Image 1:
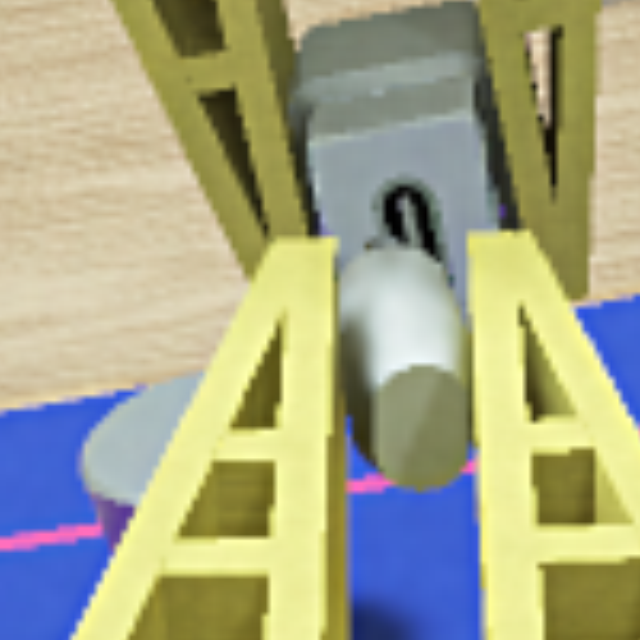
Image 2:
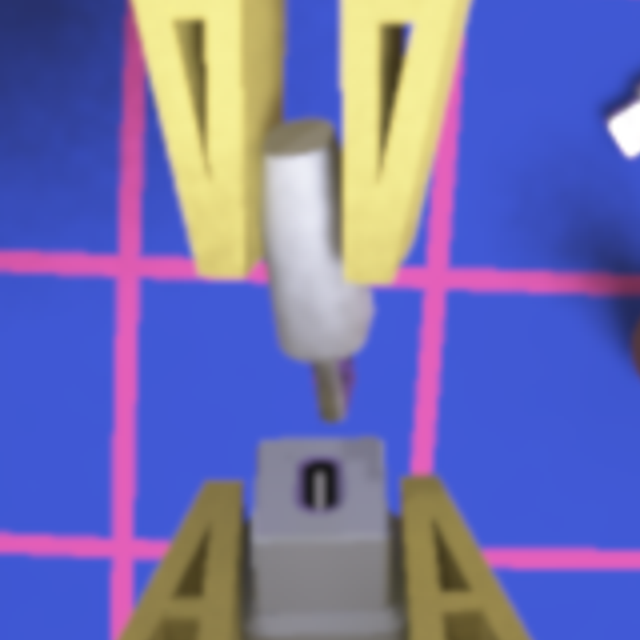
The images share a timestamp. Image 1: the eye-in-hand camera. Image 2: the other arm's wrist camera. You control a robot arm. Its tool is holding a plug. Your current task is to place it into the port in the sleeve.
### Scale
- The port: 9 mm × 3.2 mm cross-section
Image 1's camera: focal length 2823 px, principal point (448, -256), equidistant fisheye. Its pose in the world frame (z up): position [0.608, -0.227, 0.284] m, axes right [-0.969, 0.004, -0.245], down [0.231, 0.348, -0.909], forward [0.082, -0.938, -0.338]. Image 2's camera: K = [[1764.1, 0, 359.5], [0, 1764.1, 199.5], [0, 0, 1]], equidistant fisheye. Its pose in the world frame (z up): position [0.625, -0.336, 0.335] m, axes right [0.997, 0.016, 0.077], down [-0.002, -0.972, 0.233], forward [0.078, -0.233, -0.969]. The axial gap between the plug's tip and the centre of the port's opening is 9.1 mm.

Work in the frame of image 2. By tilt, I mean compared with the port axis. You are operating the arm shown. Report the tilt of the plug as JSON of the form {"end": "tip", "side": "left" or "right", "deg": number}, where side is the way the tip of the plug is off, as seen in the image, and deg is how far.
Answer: {"end": "tip", "side": "right", "deg": 6}
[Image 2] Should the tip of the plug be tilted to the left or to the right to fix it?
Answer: The tip should be tilted to the left.
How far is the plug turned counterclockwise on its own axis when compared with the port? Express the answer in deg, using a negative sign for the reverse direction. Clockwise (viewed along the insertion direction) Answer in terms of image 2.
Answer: -9
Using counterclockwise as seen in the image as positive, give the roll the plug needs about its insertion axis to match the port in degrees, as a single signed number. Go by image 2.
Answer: 9
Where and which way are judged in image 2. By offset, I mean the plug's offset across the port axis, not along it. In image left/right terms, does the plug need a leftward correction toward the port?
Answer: Yes
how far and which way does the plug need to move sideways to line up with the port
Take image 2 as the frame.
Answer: 1.8 mm left
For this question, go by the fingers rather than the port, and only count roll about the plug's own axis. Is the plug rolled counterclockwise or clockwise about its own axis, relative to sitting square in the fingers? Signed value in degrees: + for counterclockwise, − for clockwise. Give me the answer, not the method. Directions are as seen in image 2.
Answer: 0
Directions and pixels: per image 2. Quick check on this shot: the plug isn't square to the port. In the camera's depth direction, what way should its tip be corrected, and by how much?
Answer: Toward the camera, 3°
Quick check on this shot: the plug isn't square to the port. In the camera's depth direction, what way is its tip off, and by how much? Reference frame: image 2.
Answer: Away from the camera, 3°
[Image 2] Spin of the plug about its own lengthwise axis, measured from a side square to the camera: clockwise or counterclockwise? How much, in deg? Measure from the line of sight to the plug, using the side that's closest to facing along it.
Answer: 13° clockwise
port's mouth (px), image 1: (413, 245)
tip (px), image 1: (384, 291)
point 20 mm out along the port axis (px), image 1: (414, 360)
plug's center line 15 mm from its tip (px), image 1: (405, 368)
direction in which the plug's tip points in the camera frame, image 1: [-0.11, -0.13, 0.99]
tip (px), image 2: (337, 399)
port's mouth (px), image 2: (320, 484)
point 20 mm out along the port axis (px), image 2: (312, 285)
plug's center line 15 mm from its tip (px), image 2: (314, 249)
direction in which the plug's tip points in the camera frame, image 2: [0.12, 0.90, 0.42]
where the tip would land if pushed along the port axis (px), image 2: (340, 487)
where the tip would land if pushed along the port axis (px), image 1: (385, 242)
